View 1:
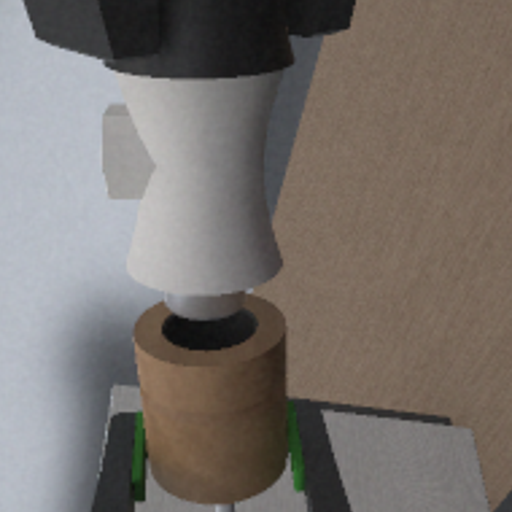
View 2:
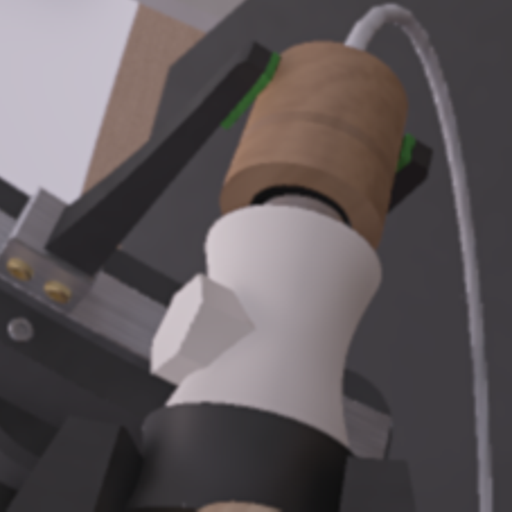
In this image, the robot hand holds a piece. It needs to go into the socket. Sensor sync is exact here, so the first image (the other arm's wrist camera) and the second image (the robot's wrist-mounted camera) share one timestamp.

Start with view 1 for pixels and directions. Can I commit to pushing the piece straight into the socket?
Not yet. Swing the piece's tail end 2 degrees left, pivoting on its leading end. Move the piece 2.2 mm to the near side. Then guide it straight in.
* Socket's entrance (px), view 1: [209, 325]
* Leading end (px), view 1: [205, 302]
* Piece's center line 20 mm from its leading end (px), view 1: [201, 154]
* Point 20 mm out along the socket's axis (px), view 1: [200, 180]
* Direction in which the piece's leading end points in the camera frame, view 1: [0.00, 0.88, 0.47]
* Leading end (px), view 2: [301, 224]
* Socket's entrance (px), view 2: [299, 219]
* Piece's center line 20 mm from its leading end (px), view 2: [270, 366]
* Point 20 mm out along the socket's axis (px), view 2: [260, 355]
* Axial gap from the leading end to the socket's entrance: 2.4 mm
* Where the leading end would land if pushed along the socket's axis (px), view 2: [305, 210]
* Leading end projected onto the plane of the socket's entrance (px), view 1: [206, 317]
